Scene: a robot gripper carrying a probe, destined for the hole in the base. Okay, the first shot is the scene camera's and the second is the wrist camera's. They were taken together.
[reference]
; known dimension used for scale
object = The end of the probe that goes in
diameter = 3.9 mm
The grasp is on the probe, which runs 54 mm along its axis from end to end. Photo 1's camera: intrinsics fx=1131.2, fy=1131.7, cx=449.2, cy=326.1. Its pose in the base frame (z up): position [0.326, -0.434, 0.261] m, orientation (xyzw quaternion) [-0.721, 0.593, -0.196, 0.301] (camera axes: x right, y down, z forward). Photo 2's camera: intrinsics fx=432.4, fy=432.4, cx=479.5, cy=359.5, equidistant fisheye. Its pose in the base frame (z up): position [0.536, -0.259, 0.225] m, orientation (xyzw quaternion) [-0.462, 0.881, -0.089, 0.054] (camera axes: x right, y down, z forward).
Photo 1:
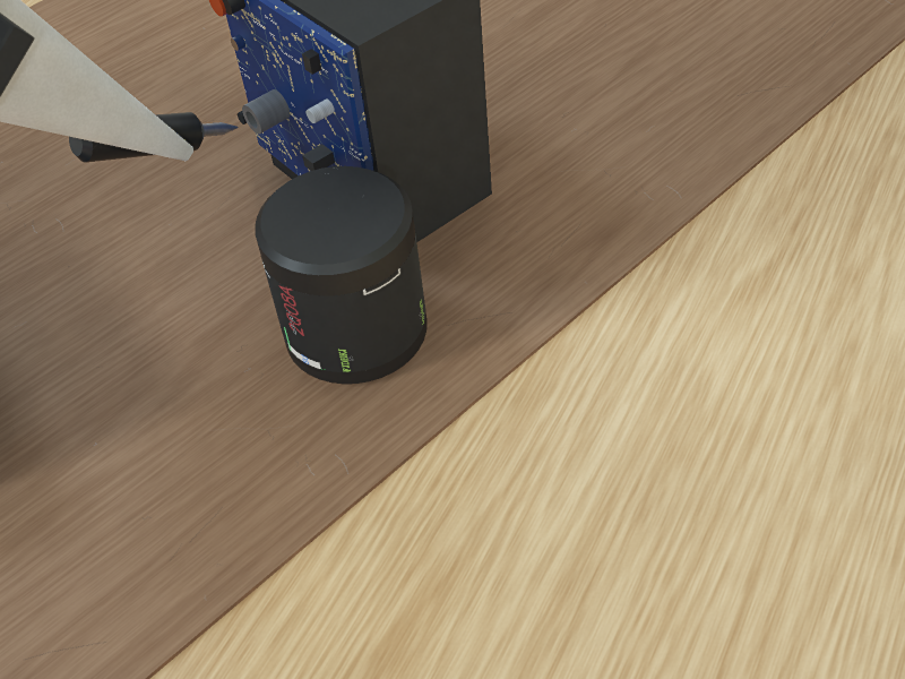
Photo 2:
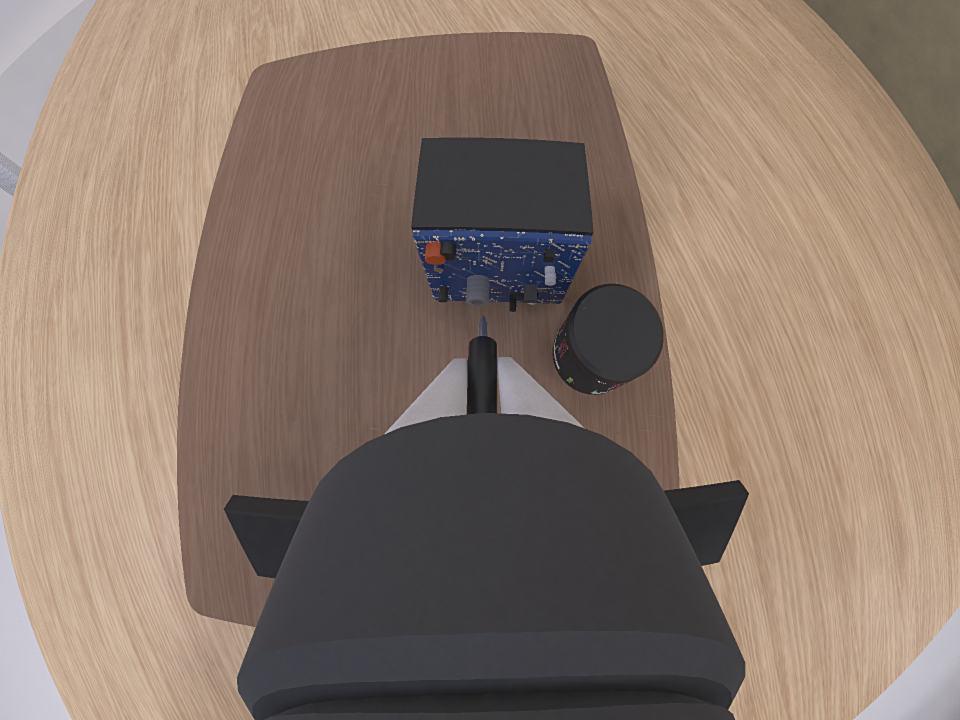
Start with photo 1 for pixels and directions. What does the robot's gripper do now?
Swing the probe's tail end 18.9° toward the bottom of the picture and 17.1° to the far side, pivoting on its tip. Move the probe 3.8 mm to the far side. Then slide it straight in.
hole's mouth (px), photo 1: (251, 119)
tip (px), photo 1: (237, 127)
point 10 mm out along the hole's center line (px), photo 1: (225, 134)
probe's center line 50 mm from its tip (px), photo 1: (90, 140)
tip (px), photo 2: (483, 315)
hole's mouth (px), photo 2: (477, 302)
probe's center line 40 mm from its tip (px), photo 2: (481, 392)
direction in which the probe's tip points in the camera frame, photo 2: [0.02, -0.80, 0.60]
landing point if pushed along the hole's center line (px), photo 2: (483, 300)
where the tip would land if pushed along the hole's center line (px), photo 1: (255, 117)
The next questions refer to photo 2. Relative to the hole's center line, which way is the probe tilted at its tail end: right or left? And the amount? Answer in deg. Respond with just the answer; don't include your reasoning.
right, 0.2°
